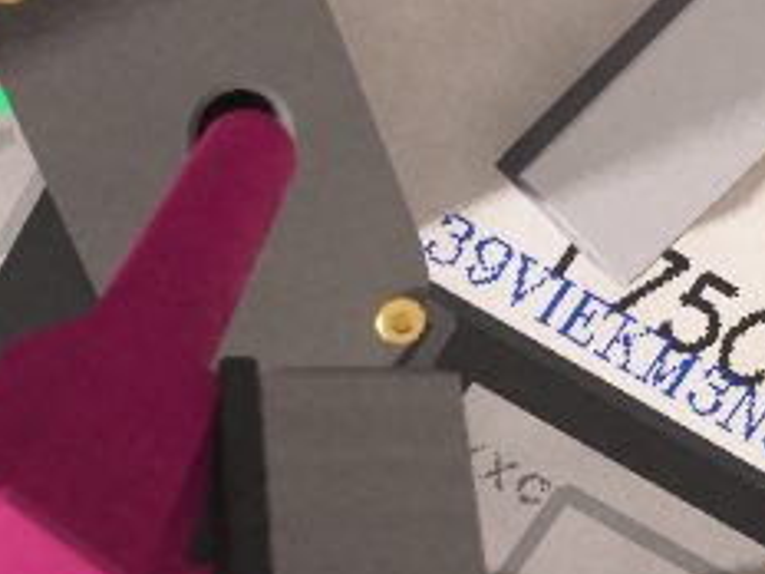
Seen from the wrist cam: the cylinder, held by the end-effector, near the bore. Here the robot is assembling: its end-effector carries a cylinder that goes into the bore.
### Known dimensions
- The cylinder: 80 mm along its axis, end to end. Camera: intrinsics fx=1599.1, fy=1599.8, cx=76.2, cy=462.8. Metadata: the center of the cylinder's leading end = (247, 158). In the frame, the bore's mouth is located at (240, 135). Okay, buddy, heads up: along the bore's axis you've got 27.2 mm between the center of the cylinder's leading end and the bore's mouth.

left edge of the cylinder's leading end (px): (198, 154)
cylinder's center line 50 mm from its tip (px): (128, 382)
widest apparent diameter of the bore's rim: 90 px
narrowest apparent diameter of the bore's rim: 87 px
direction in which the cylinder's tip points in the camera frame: [0.25, -0.46, 0.85]
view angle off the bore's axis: 9.3°
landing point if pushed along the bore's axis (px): (222, 122)
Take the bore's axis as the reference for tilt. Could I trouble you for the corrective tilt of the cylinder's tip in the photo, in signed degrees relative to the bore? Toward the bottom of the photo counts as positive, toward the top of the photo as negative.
+9.3°
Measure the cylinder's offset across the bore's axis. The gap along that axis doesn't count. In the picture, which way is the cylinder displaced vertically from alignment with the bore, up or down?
Up
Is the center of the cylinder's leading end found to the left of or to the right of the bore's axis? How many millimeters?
left, 2.1 mm
